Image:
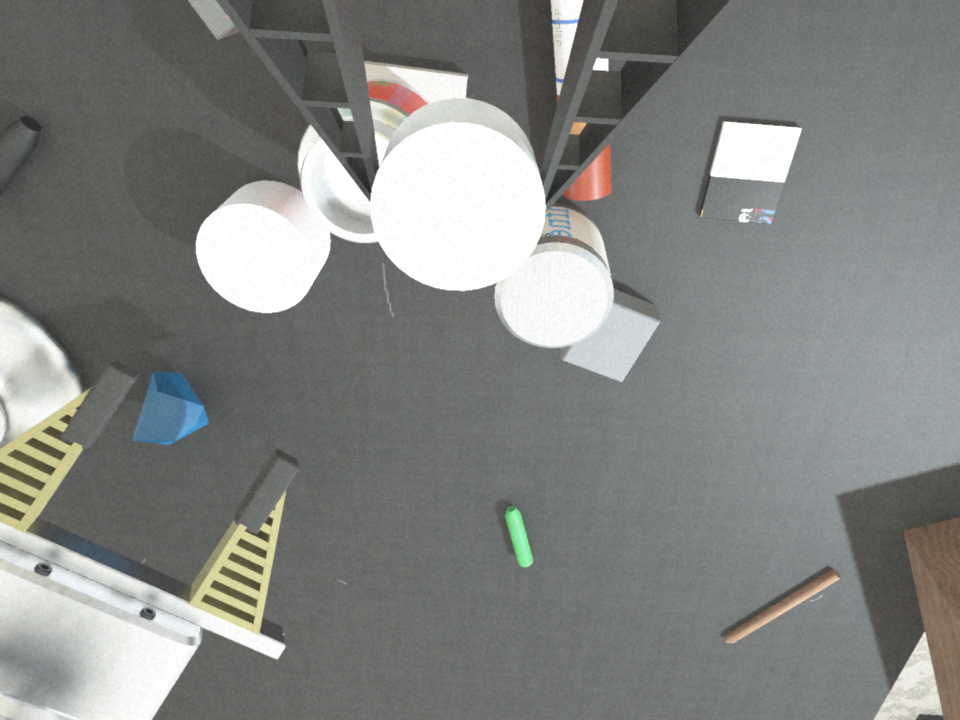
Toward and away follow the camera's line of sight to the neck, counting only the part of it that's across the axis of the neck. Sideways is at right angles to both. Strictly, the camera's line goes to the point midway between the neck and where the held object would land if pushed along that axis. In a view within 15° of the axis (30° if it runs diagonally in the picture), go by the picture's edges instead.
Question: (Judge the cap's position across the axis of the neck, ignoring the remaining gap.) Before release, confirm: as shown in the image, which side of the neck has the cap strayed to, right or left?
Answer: Right
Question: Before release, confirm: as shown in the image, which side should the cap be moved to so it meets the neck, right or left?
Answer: Left
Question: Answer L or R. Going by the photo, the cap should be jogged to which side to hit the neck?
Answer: L
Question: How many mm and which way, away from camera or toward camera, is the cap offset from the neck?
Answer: 19.2 mm toward the camera.
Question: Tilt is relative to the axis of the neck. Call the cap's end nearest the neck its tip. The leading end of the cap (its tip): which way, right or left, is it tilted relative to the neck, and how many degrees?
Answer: Left, 4°
